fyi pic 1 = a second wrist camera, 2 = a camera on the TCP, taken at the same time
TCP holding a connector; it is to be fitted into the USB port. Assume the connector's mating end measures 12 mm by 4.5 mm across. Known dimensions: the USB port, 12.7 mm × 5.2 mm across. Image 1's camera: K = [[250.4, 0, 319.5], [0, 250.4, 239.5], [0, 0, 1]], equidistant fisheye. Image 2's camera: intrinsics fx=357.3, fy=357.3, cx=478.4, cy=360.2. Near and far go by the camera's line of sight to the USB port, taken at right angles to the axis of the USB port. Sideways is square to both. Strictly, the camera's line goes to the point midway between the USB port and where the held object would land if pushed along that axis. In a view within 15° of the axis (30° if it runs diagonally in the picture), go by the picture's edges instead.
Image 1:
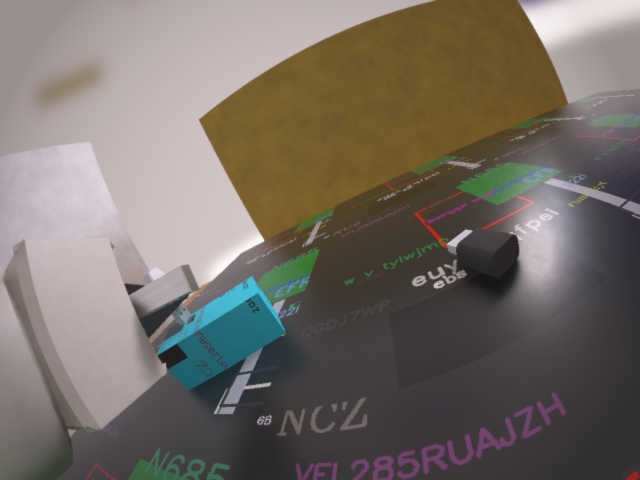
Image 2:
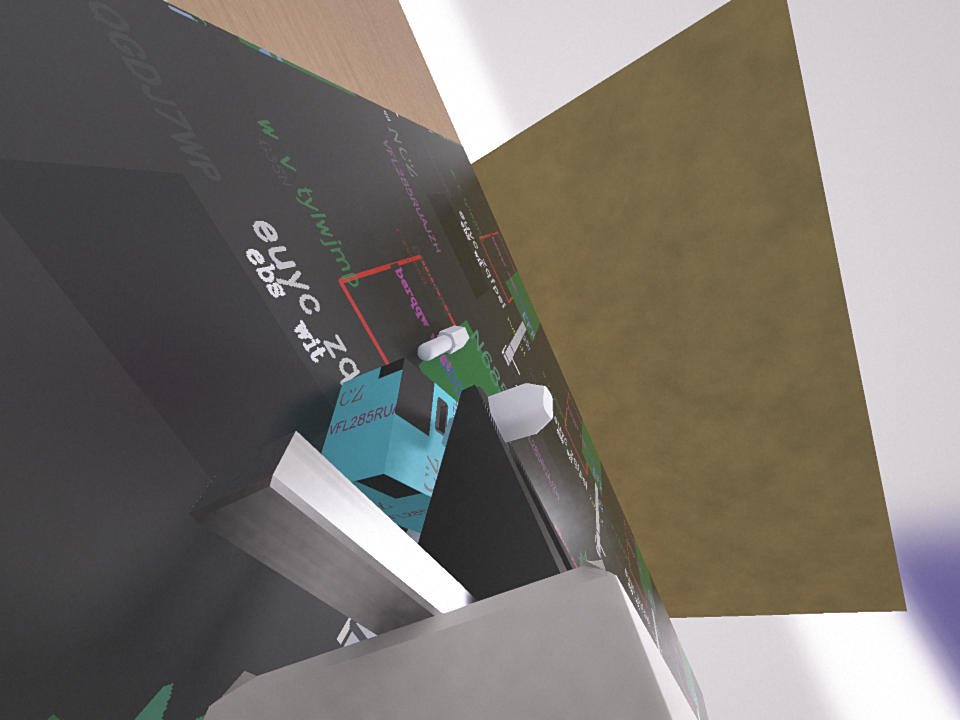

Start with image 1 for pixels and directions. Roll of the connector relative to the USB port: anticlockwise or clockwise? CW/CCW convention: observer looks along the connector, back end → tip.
Clockwise
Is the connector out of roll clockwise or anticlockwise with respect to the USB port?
Clockwise
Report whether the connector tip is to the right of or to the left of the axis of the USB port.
Left
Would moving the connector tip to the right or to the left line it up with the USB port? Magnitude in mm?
Right, 3 mm
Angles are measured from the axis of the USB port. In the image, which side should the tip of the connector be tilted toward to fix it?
Left
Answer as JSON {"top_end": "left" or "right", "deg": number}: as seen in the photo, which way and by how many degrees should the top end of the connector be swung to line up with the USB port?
{"top_end": "right", "deg": 3.3}
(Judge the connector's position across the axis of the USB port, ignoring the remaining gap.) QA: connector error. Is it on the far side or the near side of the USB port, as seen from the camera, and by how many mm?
Near side, 8 mm
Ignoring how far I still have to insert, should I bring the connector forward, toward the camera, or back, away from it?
I should bring it back.
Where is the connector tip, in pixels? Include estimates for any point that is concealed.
(186, 319)
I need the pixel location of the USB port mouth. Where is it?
(191, 319)
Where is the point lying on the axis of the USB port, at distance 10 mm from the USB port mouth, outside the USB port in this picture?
(182, 307)
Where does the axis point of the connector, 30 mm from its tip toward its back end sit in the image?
(157, 283)
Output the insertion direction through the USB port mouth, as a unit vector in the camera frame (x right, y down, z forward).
[0.46, 0.85, 0.24]
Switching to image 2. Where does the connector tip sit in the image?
(448, 434)
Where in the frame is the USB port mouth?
(441, 416)
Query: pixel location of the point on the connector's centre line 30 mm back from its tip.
(522, 410)
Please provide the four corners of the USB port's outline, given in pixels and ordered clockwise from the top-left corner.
(439, 399), (446, 405), (444, 434), (436, 428)
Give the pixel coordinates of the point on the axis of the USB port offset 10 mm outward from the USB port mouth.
(464, 409)
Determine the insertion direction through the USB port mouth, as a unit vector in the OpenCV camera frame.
[-0.86, 0.32, 0.40]
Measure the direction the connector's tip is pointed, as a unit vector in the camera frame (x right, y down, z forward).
[-0.83, 0.35, 0.44]
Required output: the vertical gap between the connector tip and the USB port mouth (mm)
4 mm
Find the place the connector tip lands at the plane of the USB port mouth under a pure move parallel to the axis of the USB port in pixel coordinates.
(439, 436)
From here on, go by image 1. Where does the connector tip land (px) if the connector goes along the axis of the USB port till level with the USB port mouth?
(189, 324)
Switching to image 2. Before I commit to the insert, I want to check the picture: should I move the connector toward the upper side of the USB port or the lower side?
Move it toward the upper side in the picture.
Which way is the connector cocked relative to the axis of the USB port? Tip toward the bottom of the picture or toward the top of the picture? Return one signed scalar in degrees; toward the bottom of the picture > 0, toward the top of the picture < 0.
1.8
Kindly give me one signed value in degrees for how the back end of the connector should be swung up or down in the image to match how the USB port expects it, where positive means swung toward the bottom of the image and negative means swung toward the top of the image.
+1.8°
